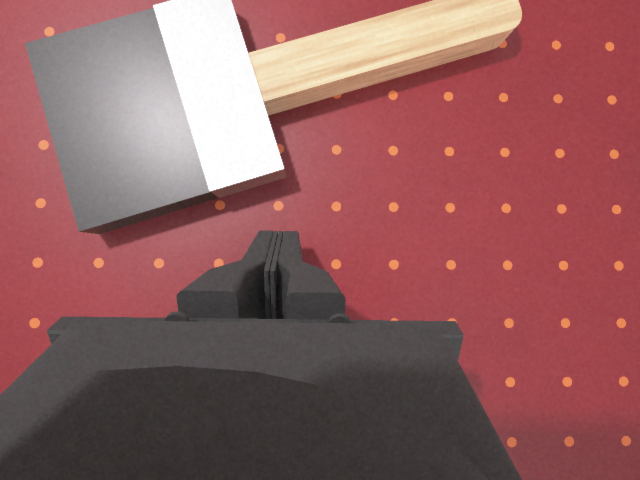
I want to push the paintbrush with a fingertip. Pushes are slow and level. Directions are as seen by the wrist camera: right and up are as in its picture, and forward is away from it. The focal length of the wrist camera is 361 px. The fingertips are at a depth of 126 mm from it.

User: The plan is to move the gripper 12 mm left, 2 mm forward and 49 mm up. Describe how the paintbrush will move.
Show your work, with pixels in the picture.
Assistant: The push goes from (278, 260) to (246, 120).
In the picture, it goes mostly up.
The center of mass is at (235, 91).
The push's line passes through the center of mass.
Pushing up, through the center of mass, slides it with almost no turn.
Answer: It slides along with almost no turn.

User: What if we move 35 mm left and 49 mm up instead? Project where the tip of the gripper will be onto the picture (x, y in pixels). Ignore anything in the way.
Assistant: (178, 119)
